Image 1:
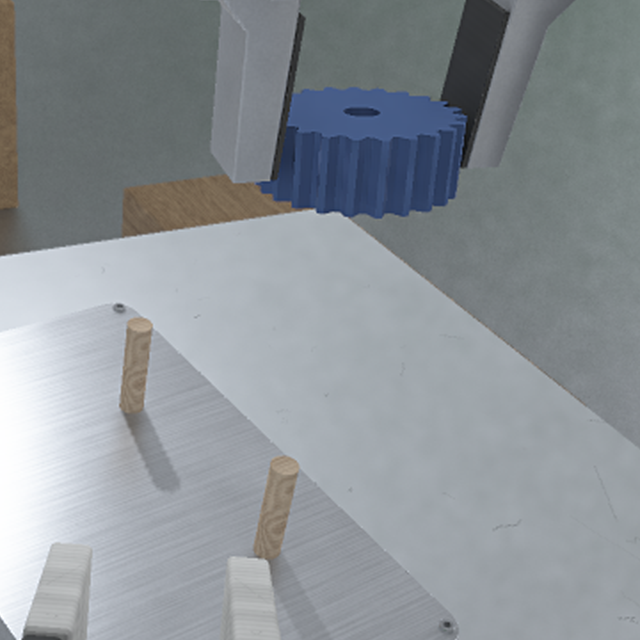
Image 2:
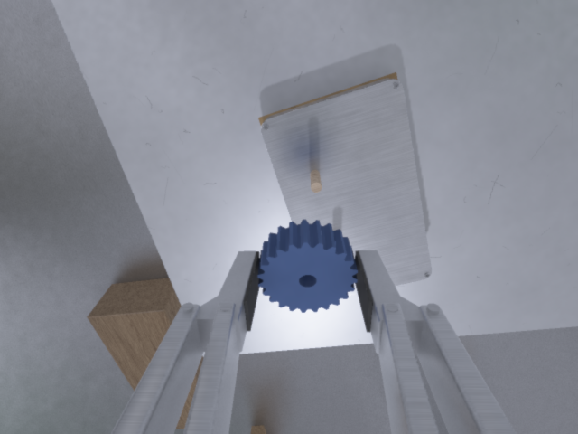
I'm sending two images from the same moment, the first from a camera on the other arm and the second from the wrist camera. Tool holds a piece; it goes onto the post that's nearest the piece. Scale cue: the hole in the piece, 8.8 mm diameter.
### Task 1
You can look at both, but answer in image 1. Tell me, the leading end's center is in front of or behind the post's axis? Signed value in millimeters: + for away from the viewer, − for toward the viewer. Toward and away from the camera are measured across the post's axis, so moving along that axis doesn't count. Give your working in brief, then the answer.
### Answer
Image 1: leading end at [355, 184], post at [284, 465]
Image 2: leading end at [306, 256], post at [316, 187]
Let g be the gap along the axis, d the offset away from image 1's camera, and s the offset to the right in image 1
s ≈ 2.2 mm
In image 1 it looks 71.7 mm out along the axis: 0.77 g + 0.64 d = 71.7
In image 2 it looks -9.0 mm across the axis (right is positive): -0.58 d - 0.81 s = -9.0
Solving: g = 82.8 mm, d = 12.4 mm
Answer: 12.4

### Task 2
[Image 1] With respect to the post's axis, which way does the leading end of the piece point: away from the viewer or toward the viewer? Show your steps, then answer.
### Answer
Leading end at [355, 184]
10 mm back along its center line: [358, 144]
If it were straight, that would be at [363, 147]
The difference has a component of 2.5 px away from the viewer
At about 1.75 px/mm, that's 2.5 / 1.75 = 1.4 mm
Its back end leans asin(1.4 / 10) = 8° that way, so its leading end points toward the viewer
Answer: toward

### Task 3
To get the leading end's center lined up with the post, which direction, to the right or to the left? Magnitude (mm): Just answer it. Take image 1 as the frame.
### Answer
left, 2.2 mm

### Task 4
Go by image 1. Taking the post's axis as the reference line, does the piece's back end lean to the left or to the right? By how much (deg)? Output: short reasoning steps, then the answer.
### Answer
Leading end at [355, 184]
10 mm back along its center line: [358, 144]
If it were straight, that would be at [363, 147]
The difference has a component of 5.1 px to the left
At about 4.13 px/mm, that's 5.1 / 4.13 = 1.2 mm
Its back end leans asin(1.2 / 10) = 7° that way, so its leading end points to the right
Answer: left, 7 degrees
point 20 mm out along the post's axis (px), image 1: [296, 410]
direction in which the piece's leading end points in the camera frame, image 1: [-0.01, 0.87, 0.49]
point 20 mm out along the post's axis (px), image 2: [317, 197]
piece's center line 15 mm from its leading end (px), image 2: [307, 276]
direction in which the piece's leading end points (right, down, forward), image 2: [0.01, -0.58, 0.81]
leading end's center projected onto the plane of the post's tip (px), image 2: [305, 199]
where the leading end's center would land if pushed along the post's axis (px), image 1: [298, 440]

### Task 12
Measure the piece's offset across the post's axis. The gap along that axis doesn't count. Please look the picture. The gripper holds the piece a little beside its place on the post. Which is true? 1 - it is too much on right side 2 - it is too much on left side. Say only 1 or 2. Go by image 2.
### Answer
2

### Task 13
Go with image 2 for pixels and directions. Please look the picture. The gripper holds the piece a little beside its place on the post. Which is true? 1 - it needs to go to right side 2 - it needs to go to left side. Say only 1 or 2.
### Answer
1
